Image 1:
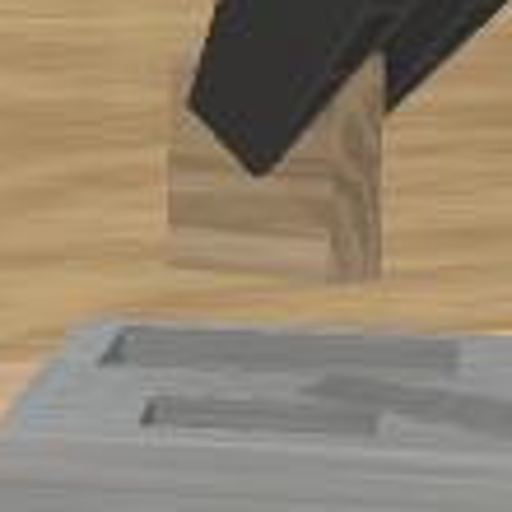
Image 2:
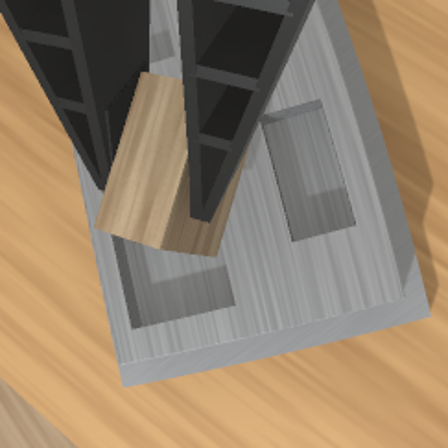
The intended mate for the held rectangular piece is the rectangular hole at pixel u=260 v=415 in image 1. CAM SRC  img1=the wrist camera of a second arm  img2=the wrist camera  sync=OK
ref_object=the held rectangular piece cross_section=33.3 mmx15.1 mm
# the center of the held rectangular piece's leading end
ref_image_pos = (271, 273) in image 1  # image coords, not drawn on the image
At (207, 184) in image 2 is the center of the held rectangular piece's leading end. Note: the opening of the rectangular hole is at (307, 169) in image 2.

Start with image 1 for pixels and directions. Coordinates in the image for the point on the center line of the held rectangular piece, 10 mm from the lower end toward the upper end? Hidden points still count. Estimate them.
(272, 212)
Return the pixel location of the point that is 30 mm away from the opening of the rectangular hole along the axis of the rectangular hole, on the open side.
(262, 220)
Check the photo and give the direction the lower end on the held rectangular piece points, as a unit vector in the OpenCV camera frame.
[-0.03, 0.99, -0.13]
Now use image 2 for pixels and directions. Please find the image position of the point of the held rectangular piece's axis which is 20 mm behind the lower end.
(179, 171)
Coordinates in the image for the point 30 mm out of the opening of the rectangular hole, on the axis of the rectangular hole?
(297, 143)
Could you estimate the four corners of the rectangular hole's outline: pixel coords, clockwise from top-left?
(258, 116), (320, 98), (356, 225), (292, 242)
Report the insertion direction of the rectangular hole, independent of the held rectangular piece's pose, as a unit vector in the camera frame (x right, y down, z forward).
[0.29, 0.11, 0.95]
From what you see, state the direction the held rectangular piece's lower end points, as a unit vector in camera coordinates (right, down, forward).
[0.38, 0.09, 0.92]
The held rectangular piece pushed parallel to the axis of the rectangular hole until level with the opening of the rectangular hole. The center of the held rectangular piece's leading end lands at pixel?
(221, 194)
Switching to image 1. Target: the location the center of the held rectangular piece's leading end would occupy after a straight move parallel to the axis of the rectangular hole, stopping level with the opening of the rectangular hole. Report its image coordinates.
(270, 377)
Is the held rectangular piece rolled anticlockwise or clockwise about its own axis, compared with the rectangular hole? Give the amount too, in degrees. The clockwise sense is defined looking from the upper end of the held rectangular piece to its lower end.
31° clockwise
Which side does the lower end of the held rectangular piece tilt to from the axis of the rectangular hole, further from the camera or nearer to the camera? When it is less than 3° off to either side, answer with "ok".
Nearer
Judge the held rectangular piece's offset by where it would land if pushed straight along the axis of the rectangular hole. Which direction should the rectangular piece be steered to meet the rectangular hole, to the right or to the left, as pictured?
It should be steered to the left.
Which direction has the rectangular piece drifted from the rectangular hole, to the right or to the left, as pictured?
It has drifted to the right.
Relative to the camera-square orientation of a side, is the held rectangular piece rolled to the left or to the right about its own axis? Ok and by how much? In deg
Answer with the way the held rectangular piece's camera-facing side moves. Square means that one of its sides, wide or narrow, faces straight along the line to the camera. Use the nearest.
36° left
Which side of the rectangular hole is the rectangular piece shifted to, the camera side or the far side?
The far side, 24.3 mm.
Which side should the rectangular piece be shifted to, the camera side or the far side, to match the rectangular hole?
The camera side, 24.3 mm.
